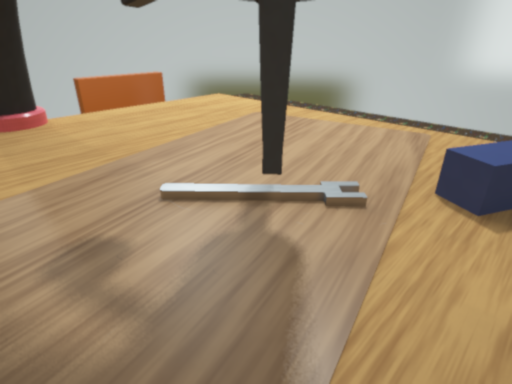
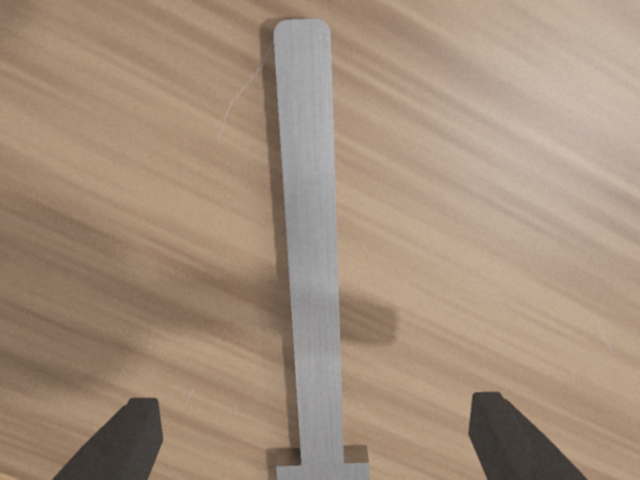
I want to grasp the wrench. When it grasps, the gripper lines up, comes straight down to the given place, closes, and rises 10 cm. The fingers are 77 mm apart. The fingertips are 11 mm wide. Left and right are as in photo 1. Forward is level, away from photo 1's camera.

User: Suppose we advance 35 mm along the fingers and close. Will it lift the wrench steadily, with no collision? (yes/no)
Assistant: yes
